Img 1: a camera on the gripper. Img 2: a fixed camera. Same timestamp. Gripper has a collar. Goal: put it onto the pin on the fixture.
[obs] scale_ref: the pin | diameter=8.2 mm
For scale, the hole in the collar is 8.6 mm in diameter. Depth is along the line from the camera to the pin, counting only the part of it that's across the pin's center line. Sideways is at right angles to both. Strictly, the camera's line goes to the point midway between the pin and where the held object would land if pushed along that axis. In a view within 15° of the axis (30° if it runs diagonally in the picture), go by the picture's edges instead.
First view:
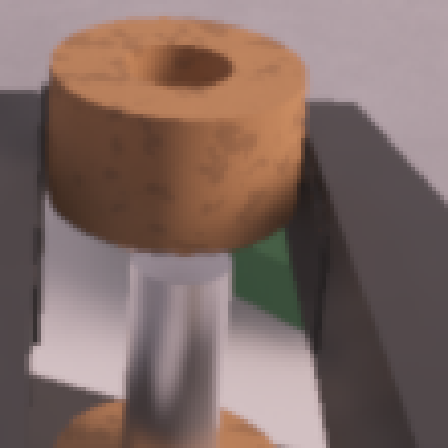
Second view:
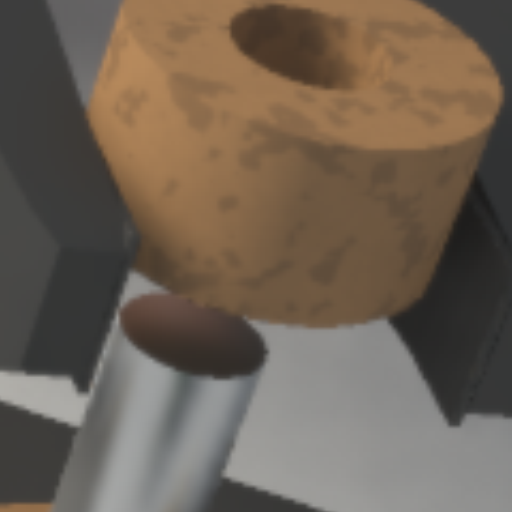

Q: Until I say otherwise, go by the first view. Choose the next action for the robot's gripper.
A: Shift the collar 1 mm right and 2 mm farther from the camera. Then guide it straight on.
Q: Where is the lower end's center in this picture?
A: x=170, y=196
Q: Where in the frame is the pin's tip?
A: x=181, y=259
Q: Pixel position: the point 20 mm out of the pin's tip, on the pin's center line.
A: x=197, y=31
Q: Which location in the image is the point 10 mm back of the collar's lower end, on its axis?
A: x=177, y=80
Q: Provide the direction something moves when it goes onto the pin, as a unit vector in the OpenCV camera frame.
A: [-0.03, 0.92, 0.40]
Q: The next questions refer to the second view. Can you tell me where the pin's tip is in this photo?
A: x=193, y=334
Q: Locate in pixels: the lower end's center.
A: x=245, y=224
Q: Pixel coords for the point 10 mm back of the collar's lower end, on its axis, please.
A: x=303, y=68
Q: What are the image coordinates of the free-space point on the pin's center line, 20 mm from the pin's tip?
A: x=307, y=23
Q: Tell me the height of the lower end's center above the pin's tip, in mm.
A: 6 mm
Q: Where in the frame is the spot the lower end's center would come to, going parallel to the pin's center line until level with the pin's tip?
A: x=210, y=321
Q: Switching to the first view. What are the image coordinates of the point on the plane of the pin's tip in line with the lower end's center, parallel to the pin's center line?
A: x=165, y=268
